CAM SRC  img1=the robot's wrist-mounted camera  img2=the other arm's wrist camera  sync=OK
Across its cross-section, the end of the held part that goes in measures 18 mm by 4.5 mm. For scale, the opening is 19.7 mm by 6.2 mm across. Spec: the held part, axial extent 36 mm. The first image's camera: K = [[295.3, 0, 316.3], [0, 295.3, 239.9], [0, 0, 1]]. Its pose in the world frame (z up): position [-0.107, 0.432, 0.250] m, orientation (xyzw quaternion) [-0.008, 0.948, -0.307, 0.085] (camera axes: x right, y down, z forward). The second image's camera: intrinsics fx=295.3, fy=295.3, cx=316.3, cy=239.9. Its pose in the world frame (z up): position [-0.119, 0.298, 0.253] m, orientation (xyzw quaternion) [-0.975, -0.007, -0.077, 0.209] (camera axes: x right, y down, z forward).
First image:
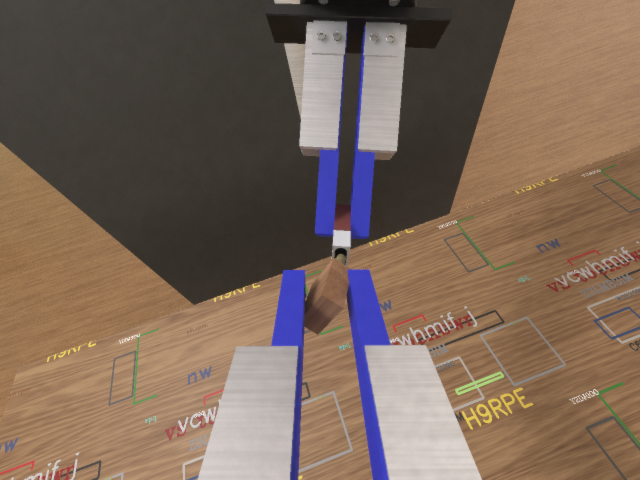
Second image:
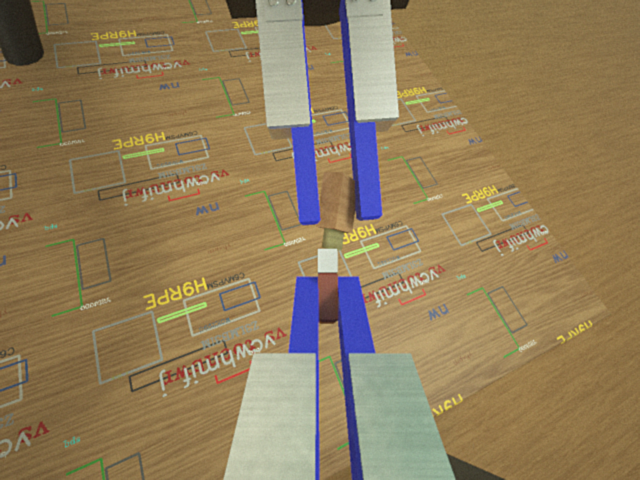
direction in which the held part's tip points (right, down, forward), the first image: [0.22, -0.50, 0.84]
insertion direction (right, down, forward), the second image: [0.00, 0.95, -0.30]
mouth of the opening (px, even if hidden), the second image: (326, 255)
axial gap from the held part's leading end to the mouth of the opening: 3.1 mm
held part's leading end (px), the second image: (332, 249)
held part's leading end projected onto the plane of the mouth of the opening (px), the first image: (334, 261)
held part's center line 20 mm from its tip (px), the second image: (337, 209)

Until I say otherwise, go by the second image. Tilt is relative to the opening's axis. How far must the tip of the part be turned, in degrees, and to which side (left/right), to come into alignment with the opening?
9 degrees, right

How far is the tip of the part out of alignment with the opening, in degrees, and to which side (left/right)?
9 degrees, left
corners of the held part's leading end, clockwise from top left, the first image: (339, 252), (346, 257), (329, 277), (322, 273)

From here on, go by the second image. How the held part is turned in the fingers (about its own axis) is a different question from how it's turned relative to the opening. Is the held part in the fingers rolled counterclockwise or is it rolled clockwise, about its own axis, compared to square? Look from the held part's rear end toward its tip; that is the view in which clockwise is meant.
clockwise
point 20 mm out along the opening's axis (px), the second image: (326, 217)
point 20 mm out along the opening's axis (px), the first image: (338, 293)
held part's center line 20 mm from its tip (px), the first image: (327, 290)

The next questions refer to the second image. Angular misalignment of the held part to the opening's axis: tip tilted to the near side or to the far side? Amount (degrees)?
16° to the far side

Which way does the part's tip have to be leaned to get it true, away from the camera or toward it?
Toward
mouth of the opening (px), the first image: (340, 260)

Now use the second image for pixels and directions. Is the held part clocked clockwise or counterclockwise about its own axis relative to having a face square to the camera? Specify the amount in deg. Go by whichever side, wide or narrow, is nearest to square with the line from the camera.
25° clockwise

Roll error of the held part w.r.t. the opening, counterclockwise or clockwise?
clockwise

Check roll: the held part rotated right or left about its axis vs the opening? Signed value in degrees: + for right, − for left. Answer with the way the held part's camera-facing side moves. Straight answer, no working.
-27
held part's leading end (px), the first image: (334, 265)
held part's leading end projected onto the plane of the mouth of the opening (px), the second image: (332, 255)

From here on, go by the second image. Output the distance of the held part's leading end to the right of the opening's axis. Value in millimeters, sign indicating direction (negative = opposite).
+2.6
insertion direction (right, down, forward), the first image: [0.08, -0.74, 0.67]
